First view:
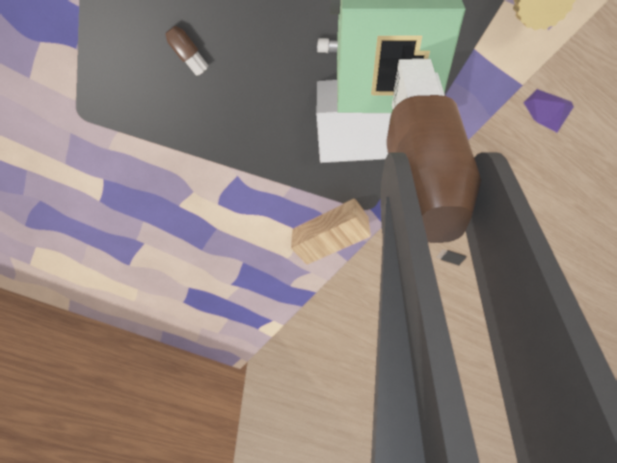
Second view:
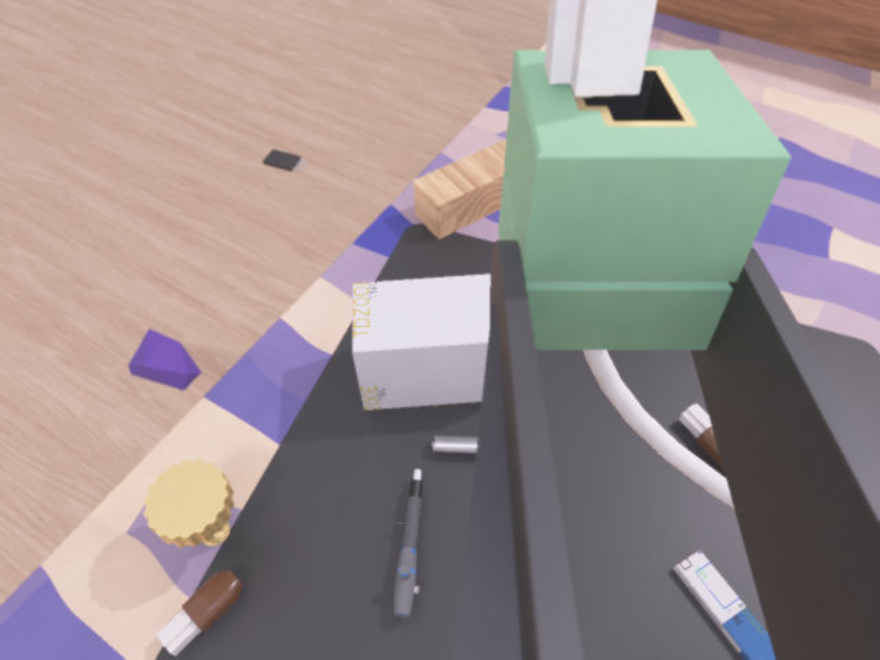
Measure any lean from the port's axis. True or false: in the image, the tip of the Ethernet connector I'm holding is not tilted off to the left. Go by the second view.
True

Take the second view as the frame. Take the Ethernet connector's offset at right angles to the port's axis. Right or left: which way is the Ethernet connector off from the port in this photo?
It's off to the left.

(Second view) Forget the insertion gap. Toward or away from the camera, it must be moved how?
Toward the camera

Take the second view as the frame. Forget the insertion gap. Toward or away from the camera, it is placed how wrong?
Too far away from the camera
